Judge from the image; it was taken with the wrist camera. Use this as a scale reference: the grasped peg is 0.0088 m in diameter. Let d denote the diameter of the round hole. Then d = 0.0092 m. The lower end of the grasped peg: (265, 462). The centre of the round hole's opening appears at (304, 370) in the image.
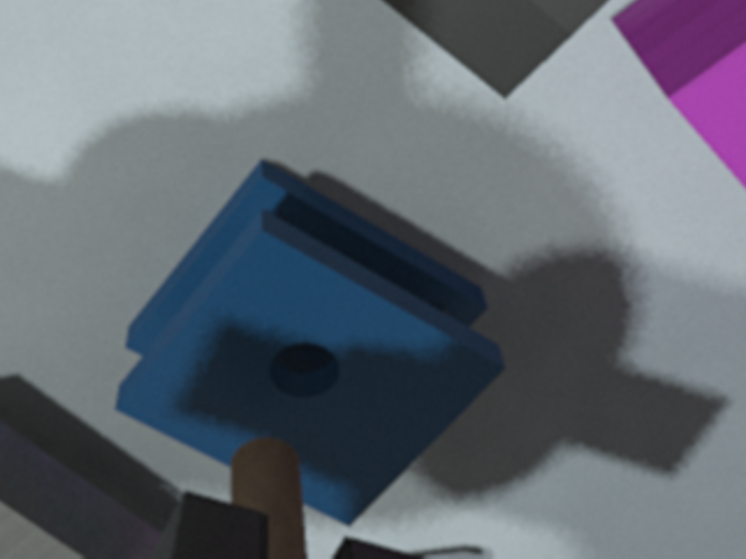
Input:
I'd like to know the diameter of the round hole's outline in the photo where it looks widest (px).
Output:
71 px
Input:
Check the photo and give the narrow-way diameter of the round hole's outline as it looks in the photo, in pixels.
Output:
55 px
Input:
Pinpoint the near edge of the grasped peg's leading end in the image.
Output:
(264, 437)
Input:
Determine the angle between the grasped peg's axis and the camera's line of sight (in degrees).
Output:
43°
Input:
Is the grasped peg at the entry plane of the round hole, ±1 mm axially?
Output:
no
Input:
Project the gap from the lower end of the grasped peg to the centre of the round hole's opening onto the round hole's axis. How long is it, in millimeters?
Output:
8 mm
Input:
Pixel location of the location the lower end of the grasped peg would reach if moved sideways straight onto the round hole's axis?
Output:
(306, 414)
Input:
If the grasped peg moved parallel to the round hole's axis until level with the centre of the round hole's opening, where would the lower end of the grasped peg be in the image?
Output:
(264, 417)
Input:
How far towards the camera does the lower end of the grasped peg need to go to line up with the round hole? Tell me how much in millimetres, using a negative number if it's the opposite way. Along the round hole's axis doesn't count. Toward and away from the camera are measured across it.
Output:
8
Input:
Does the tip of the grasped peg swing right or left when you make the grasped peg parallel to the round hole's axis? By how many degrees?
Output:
right, 2°
